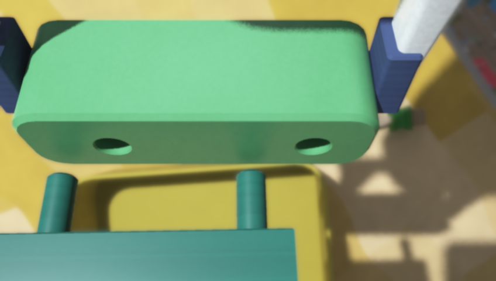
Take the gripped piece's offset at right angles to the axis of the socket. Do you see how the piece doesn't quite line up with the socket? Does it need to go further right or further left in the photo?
It needs to go further right.
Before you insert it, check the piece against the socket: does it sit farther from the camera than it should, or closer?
Farther
